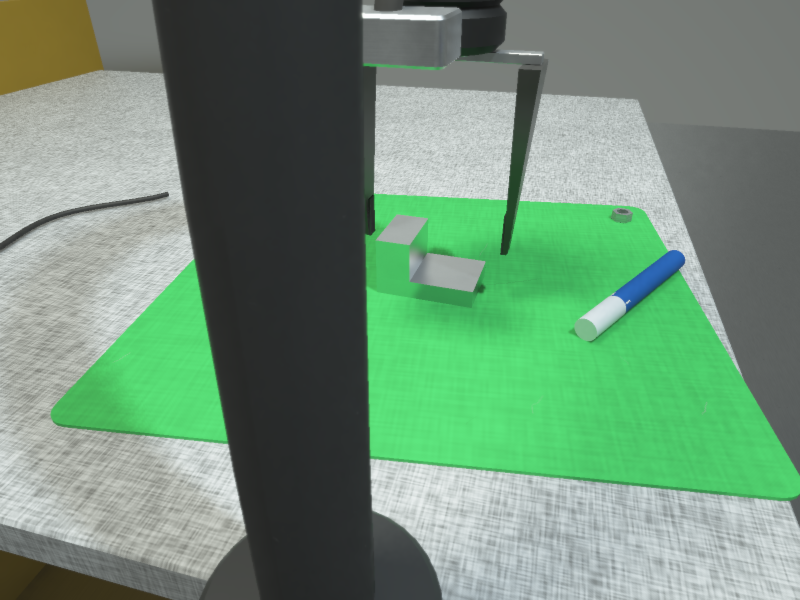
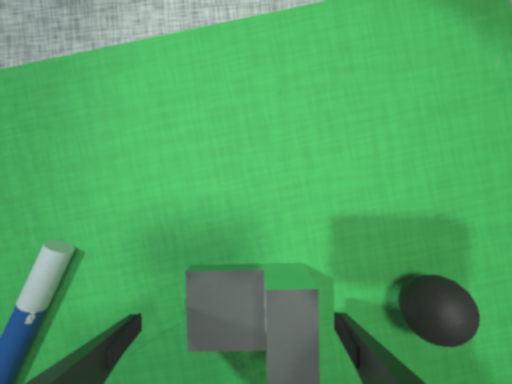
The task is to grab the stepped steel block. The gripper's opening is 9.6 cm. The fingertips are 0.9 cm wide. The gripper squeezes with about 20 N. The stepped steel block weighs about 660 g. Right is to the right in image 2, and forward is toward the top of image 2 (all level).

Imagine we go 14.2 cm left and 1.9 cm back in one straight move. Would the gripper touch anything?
Yes.
